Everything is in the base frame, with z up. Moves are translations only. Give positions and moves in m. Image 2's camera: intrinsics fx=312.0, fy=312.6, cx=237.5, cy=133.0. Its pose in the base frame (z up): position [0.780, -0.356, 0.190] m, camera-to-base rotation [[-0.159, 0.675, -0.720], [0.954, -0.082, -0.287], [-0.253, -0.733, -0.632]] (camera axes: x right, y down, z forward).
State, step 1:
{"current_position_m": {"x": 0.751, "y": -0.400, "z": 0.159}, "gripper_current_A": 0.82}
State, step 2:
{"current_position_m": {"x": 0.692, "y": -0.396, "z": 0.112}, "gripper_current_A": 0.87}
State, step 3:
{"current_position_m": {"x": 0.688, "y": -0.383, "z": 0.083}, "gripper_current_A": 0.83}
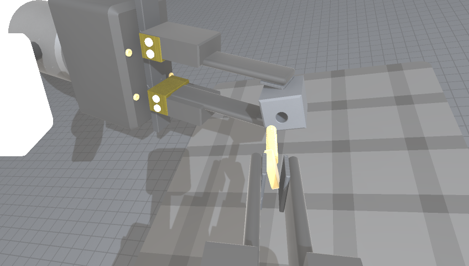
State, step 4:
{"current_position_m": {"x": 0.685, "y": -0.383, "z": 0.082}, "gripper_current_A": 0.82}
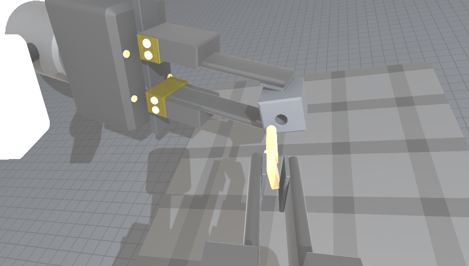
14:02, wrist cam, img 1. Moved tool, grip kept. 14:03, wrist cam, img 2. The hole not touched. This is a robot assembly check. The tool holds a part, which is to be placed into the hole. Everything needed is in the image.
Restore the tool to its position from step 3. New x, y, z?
{"x": 0.688, "y": -0.383, "z": 0.083}
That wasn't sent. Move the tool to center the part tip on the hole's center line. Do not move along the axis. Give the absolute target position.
{"x": 0.684, "y": -0.377, "z": 0.086}
